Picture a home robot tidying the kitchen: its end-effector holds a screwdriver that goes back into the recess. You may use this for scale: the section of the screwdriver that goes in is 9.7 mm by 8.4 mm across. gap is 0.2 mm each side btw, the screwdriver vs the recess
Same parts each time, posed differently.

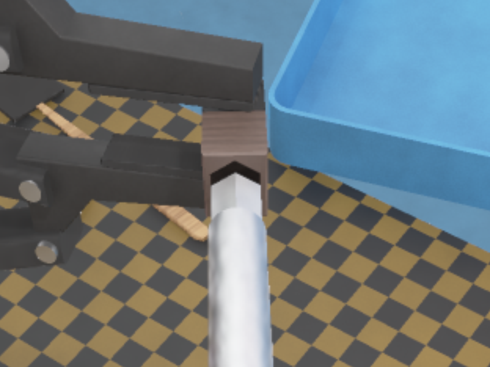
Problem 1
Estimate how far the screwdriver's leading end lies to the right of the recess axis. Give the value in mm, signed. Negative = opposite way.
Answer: 0
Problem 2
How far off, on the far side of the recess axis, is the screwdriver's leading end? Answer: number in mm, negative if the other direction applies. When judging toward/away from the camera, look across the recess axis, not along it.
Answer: 0
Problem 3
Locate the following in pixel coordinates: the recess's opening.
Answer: (235, 186)
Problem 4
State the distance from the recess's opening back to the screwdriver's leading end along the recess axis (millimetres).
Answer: 3

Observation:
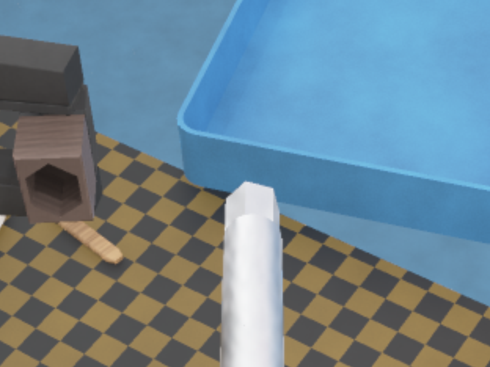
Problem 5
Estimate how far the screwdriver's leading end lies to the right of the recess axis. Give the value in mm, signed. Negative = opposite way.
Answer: +34
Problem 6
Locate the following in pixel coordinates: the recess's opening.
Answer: (54, 191)
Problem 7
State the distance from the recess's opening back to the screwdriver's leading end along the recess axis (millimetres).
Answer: 1

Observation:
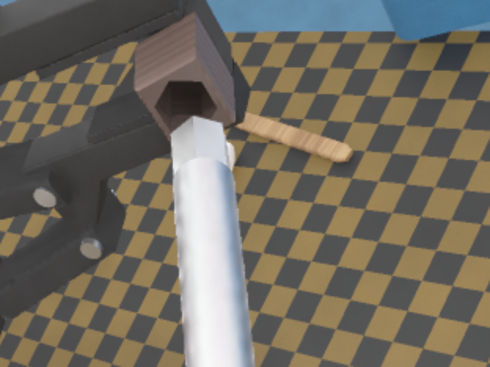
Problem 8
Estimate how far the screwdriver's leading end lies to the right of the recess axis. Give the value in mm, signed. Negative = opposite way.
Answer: +2
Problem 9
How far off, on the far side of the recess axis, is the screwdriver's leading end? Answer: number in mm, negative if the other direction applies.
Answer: +3
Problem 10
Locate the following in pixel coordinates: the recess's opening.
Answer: (186, 107)
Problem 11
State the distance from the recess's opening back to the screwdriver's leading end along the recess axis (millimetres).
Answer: 3

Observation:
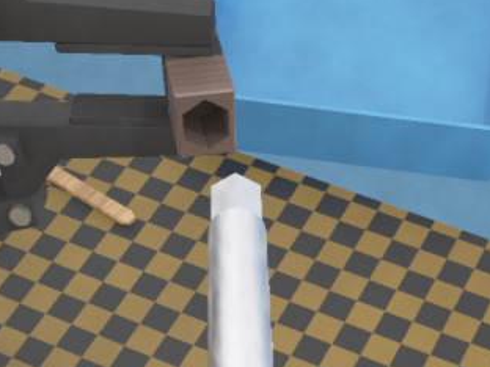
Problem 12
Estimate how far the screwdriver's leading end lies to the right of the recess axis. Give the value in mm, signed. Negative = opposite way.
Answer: +2
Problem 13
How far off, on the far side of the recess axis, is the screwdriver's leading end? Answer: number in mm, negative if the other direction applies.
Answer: -1
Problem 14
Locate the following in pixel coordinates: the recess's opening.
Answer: (206, 125)
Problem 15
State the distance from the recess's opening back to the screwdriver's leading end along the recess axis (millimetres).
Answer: 25
